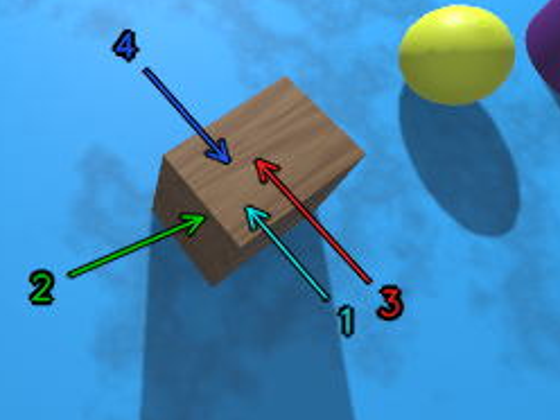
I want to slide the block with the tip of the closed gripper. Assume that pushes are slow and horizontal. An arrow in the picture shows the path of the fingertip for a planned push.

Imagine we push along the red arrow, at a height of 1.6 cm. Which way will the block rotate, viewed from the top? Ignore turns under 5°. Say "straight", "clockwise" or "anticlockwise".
anticlockwise
